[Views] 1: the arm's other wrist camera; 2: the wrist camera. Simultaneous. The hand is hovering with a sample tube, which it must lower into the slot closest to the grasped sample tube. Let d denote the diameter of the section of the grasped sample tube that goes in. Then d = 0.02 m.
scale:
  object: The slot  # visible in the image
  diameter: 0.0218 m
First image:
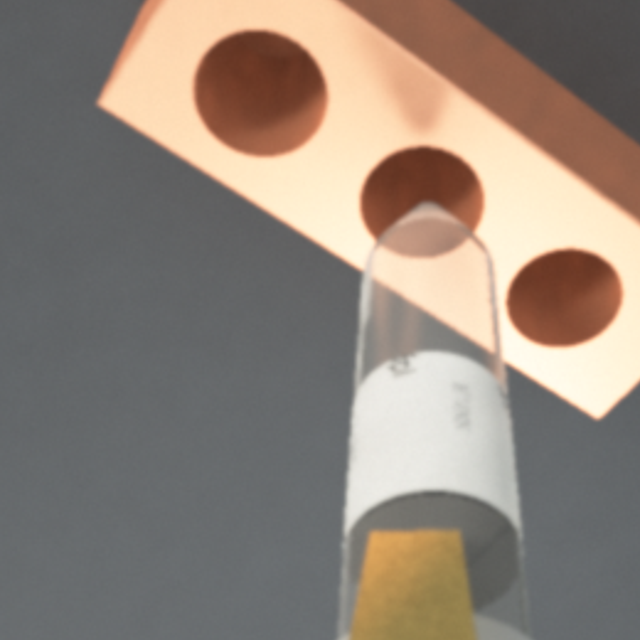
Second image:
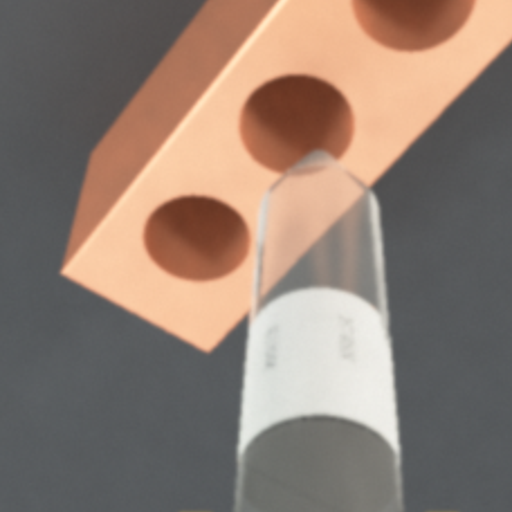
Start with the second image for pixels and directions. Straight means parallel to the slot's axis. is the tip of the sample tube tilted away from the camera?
yes

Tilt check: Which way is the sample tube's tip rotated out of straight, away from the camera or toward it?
The tip is rotated 2° away from the camera.

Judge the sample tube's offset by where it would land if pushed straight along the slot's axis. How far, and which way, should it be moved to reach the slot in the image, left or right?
3.8 mm left

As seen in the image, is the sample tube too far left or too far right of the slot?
Too far right

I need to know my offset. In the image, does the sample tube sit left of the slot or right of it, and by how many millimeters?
Right of it, 3.8 mm

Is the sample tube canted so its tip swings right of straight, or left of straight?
Right

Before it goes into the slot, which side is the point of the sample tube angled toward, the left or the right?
It's angled toward the right.

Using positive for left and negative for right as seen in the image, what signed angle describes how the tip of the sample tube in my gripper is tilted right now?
-2°

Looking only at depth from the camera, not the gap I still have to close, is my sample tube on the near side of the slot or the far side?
It's on the far side.
